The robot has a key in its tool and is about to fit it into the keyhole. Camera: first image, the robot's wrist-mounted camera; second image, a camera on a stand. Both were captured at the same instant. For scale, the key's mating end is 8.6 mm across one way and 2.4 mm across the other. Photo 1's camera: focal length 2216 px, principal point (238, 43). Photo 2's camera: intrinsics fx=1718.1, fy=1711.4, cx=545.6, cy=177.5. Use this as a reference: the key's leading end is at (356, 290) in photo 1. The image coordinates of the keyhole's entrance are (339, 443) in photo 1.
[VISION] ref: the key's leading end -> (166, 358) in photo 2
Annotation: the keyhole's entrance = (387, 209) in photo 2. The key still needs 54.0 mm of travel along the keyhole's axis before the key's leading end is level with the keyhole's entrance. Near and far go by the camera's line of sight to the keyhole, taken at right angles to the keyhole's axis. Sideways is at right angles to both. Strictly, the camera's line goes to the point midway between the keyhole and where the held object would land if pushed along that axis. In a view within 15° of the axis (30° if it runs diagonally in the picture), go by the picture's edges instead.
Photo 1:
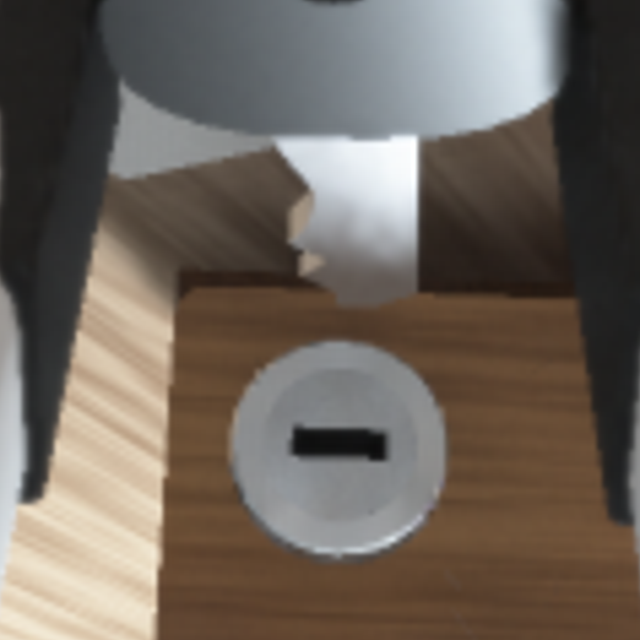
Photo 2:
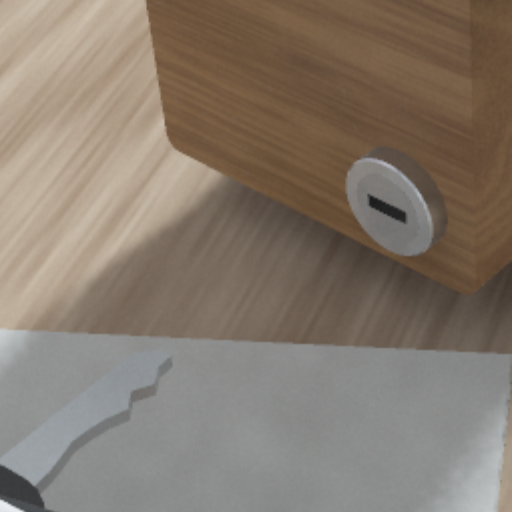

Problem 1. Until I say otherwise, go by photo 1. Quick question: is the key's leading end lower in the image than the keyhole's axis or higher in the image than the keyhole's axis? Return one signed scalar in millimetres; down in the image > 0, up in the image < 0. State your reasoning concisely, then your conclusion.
Leading end at (356, 290), keyhole at (339, 443)
Gap along the axis ≈ 54.0 mm
Pushed straight in, it lands at (338, 482)
Its miss has a component of 39.3 px down in the image
Scale that way ≈ 10.55 px/mm
Offset = 39.3 / 10.55 = 3.7 mm
Final answer: 3.7
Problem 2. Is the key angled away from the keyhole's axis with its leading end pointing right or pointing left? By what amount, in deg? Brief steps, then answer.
Leading end at (356, 290)
30 mm back along its center line: (344, 123)
If it were straight, that would be at (372, 120)
The difference has a component of 27.3 px left
At about 17.03 px/mm, that's 27.3 / 17.03 = 1.6 mm
Its back end leans asin(1.6 / 30) = 3° that way, so its leading end points right
Final answer: right, 3°
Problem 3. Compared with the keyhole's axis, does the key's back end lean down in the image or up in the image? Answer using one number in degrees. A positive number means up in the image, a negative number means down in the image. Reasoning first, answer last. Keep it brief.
Leading end at (356, 290)
30 mm back along its center line: (344, 123)
If it were straight, that would be at (372, 120)
The difference has a component of 2.6 px down in the image
At about 15.62 px/mm, that's 2.6 / 15.62 = 0.2 mm
Its back end leans asin(0.2 / 30) = 0° that way
Final answer: 0
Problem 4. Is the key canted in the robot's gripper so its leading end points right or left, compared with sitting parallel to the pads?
right
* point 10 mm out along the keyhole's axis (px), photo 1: (342, 413)
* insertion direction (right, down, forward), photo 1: [0.02, 0.43, 0.90]
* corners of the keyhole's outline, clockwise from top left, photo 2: (367, 193), (406, 212), (406, 224), (368, 206)
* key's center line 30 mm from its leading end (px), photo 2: (24, 473)
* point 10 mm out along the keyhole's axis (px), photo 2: (350, 236)
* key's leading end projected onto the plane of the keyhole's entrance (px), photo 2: (386, 192)
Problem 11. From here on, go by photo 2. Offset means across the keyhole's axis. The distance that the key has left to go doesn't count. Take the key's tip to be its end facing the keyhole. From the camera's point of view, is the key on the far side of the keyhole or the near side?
The near side
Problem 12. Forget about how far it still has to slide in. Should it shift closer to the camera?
No
